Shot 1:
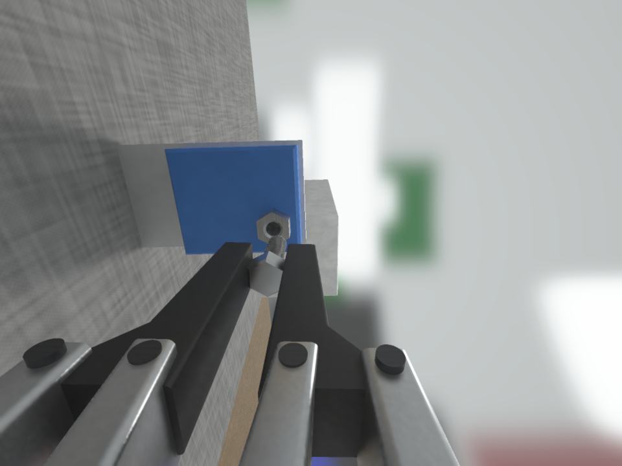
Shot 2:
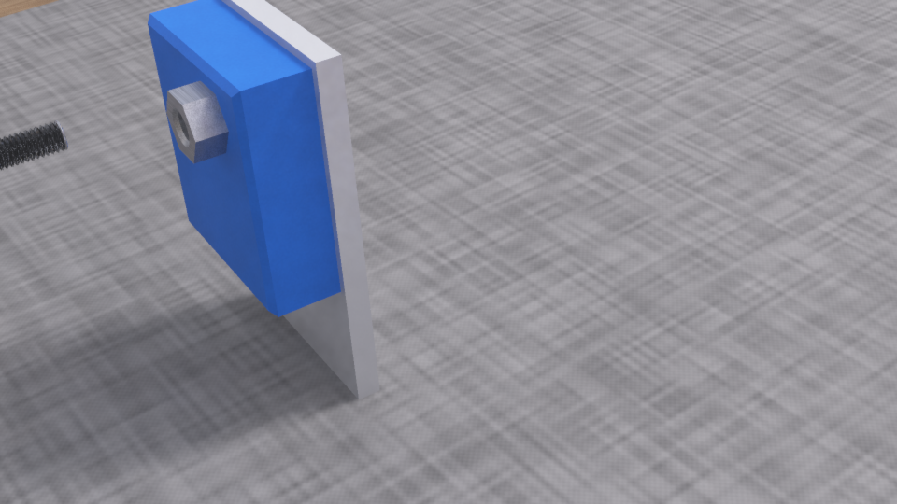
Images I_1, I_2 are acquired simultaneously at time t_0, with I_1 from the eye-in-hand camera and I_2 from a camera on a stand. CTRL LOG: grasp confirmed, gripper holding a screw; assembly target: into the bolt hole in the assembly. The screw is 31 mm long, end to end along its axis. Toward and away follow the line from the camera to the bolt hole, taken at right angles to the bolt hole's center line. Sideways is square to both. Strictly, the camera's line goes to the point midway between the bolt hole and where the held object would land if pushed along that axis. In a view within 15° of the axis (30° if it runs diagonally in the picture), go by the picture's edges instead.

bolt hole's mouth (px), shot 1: (273, 229)
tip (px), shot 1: (277, 243)
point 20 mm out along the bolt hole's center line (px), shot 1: (267, 243)
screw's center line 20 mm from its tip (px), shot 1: (271, 264)
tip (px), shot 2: (62, 135)
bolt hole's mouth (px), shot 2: (180, 127)
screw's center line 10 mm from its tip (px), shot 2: (22, 147)
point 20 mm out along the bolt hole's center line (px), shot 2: (107, 151)
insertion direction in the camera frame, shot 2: [0.84, -0.34, 0.42]
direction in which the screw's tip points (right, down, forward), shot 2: [0.84, -0.34, 0.42]
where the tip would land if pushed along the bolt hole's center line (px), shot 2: (171, 101)
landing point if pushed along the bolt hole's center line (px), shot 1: (283, 223)
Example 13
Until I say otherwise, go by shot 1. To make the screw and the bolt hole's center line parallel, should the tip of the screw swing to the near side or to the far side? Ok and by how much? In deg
0°
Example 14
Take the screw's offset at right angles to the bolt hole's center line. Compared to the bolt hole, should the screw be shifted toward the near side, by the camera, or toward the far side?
Toward the far side, 6 mm.
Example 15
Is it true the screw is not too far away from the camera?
Yes
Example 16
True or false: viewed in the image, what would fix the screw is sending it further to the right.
False
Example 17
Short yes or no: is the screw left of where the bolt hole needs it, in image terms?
No
